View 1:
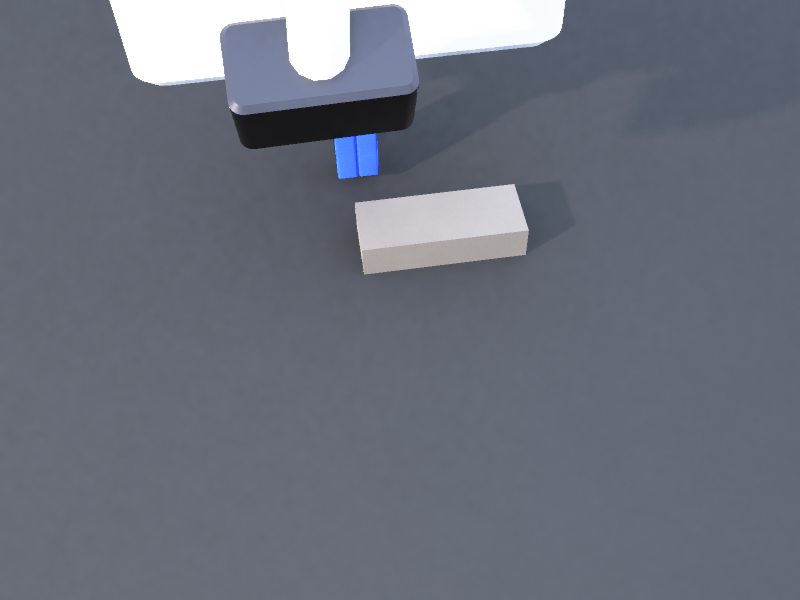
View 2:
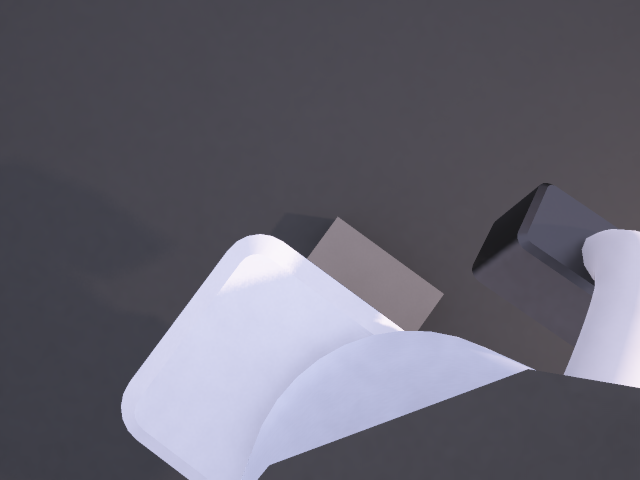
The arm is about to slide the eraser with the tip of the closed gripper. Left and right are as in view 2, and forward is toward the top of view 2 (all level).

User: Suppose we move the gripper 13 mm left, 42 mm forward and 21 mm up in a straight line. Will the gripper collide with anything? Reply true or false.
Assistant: false
